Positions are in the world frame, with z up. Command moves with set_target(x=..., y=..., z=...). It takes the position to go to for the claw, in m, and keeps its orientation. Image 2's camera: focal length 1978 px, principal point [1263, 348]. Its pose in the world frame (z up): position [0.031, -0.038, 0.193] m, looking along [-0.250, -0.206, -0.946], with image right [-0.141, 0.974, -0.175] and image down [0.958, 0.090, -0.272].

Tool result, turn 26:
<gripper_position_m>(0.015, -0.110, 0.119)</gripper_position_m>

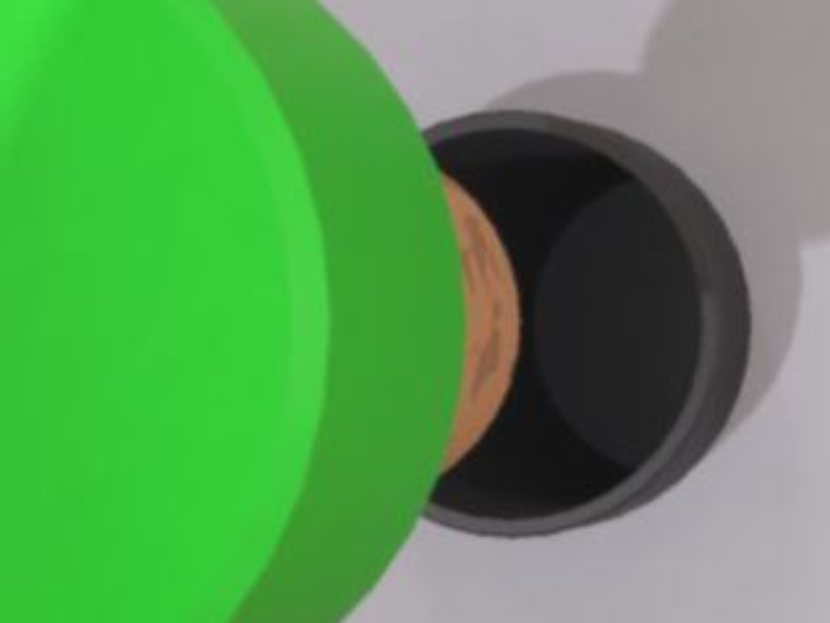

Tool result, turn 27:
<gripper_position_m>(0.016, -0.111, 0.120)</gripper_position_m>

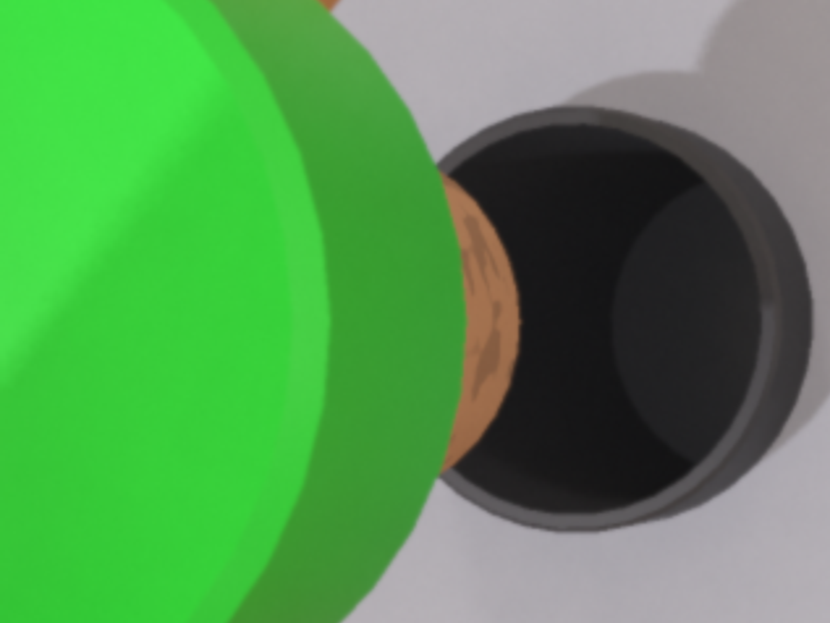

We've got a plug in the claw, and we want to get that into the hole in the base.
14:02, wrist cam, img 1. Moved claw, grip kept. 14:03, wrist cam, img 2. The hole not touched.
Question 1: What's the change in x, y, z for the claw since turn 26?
(0.001, -0.001, 0.001)
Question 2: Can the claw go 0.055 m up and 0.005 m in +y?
set_target(x=0.016, y=-0.106, z=0.175)
